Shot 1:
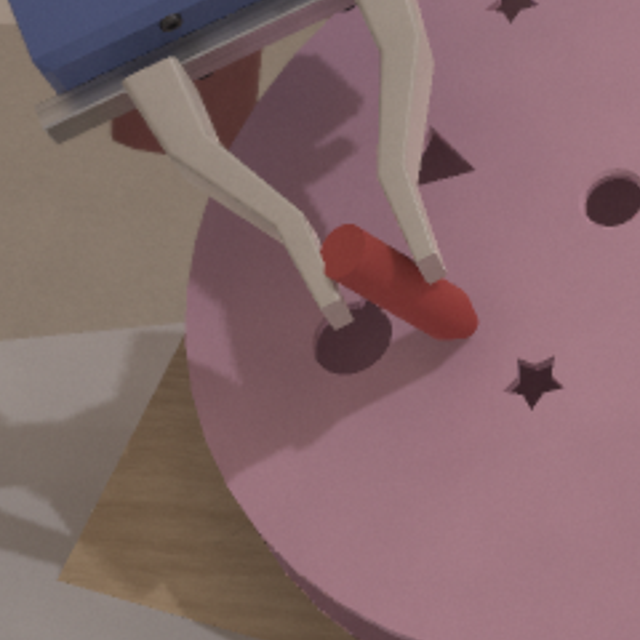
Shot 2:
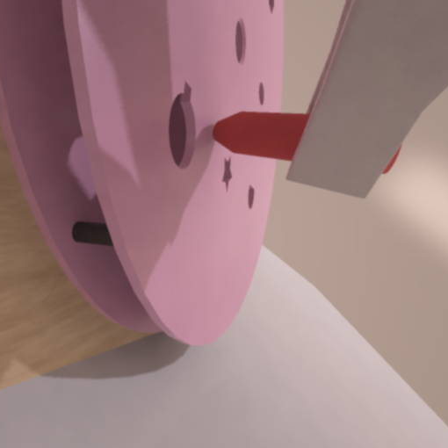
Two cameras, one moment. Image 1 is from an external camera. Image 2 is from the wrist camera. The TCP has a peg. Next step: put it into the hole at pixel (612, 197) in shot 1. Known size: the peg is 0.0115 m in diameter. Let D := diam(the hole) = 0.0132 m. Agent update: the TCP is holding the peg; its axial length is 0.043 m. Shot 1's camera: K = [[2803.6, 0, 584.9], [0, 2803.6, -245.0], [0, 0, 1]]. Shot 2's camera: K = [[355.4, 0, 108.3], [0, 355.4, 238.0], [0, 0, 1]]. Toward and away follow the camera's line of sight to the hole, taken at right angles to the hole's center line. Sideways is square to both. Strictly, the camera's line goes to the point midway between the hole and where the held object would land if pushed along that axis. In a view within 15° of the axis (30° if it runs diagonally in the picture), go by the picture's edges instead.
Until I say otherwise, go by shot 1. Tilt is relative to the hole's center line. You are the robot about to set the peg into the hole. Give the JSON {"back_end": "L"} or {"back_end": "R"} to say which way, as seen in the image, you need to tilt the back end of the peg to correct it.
{"back_end": "R"}
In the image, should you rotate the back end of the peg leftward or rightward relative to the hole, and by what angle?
Rightward, 21.3°
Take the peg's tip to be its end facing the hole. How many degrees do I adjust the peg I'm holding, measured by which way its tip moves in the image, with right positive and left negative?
-21.3°
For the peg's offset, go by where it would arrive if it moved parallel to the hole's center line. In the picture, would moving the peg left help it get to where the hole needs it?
No
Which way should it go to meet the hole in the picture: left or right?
Right
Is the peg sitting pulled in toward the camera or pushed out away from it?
Pulled in toward the camera, 15 mm.
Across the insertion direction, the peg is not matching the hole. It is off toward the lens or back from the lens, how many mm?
Toward the lens, 15 mm.
